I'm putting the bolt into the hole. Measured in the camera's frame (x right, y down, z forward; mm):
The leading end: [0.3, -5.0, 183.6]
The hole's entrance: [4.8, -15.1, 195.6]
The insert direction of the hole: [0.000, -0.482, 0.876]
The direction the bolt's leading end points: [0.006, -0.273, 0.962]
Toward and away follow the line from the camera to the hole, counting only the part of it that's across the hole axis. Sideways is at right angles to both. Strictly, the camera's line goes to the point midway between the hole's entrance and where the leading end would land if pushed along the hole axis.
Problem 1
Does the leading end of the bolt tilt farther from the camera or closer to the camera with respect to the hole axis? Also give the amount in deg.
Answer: farther, 13 deg
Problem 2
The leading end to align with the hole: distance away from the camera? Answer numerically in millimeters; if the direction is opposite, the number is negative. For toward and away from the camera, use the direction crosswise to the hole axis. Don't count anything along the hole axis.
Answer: -2.9
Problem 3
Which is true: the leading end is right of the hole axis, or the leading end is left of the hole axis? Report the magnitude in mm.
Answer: left, 4.6 mm
